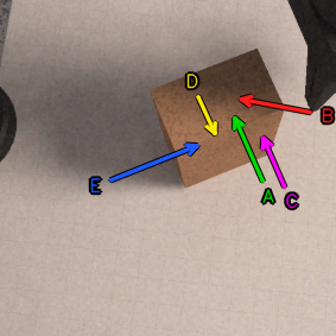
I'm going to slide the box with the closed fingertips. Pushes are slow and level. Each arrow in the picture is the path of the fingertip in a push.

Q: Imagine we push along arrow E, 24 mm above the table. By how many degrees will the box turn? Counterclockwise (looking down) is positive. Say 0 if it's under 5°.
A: 0

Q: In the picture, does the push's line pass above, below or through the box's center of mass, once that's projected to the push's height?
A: Through it

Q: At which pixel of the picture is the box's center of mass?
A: [217, 126]

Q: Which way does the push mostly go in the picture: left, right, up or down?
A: right
